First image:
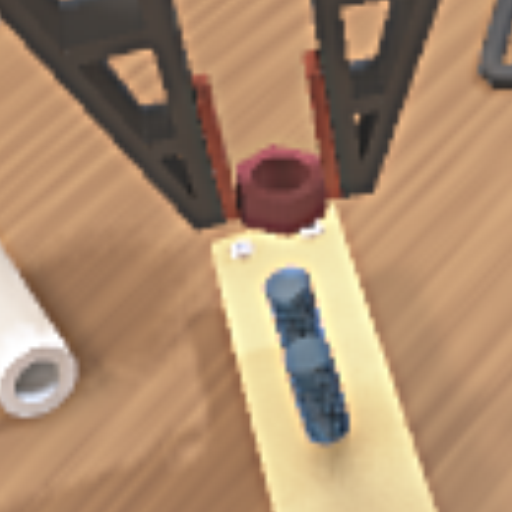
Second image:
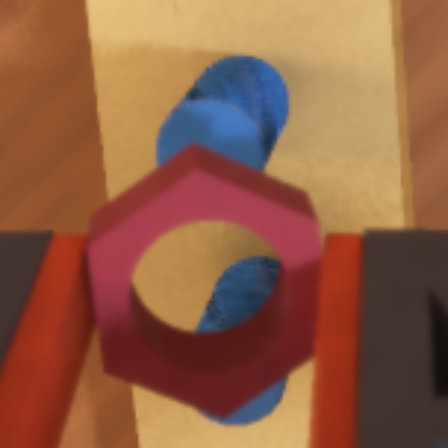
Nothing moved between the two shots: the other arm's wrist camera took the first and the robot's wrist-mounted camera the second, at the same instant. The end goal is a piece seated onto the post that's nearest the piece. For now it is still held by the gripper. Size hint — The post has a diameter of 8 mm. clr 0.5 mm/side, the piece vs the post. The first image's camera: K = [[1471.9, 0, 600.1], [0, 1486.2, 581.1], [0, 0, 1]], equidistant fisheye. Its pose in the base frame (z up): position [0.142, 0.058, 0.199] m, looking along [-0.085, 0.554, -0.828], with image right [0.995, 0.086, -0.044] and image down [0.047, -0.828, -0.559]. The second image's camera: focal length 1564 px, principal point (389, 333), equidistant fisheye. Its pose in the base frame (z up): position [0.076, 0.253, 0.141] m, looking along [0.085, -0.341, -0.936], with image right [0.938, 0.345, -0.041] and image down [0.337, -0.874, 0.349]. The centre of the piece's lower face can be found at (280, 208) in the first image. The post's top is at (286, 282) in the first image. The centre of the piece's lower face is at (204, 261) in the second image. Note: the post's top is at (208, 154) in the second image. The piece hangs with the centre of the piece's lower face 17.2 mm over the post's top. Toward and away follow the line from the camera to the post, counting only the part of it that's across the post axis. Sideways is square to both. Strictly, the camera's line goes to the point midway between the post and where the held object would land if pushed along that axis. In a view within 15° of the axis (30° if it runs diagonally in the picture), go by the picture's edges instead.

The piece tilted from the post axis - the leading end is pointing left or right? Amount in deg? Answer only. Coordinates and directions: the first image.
Left, 11°
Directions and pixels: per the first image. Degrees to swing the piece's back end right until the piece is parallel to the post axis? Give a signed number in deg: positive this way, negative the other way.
-11
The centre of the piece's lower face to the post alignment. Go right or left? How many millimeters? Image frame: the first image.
Left, 2.1 mm
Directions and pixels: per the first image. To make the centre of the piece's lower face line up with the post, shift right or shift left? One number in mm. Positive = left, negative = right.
2.1
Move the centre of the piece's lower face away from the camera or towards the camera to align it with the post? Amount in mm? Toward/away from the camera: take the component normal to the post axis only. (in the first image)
Away, 2.4 mm
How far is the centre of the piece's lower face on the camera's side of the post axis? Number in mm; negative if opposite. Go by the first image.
2.4
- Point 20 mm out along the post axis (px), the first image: (261, 189)
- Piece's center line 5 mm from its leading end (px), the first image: (280, 182)
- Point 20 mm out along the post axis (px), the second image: (156, 238)
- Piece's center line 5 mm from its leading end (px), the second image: (208, 287)
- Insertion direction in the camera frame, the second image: [0.04, -0.35, 0.94]
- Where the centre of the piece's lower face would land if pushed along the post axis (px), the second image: (242, 186)
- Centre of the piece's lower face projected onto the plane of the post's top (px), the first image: (302, 288)
